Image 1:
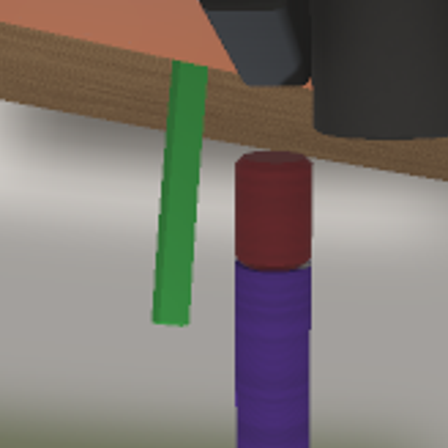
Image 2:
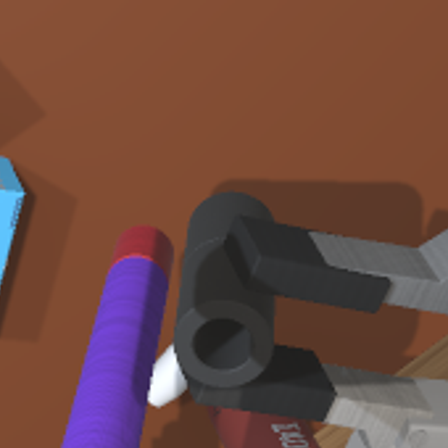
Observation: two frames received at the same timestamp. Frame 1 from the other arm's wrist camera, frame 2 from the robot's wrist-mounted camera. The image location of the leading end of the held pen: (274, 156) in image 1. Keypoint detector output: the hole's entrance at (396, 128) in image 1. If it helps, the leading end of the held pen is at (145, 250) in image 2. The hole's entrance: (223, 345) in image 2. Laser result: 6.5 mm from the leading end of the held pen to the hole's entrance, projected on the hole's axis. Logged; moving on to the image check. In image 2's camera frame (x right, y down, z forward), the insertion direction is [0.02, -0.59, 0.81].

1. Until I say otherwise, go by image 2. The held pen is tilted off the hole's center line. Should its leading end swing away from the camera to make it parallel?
No

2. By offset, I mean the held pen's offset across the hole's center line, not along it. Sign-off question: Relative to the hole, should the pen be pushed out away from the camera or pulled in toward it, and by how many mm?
Out away from the camera, 20.9 mm

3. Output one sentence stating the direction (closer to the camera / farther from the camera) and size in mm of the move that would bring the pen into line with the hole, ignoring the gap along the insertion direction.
Move it 20.9 mm farther from the camera.
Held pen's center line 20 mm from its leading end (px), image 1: (272, 298)
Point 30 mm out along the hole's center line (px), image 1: (399, 376)
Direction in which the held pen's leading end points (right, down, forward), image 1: [0.03, -0.99, -0.14]
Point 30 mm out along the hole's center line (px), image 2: (216, 432)
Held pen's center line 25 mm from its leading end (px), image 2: (131, 312)
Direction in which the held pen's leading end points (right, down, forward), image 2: [0.03, -0.55, 0.84]
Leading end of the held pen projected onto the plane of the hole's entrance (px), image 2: (147, 234)
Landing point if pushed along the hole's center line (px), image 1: (272, 108)

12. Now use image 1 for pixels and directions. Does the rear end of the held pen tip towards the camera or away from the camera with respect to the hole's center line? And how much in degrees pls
2° away

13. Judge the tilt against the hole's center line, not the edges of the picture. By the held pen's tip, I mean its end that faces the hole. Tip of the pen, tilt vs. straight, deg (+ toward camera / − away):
2°
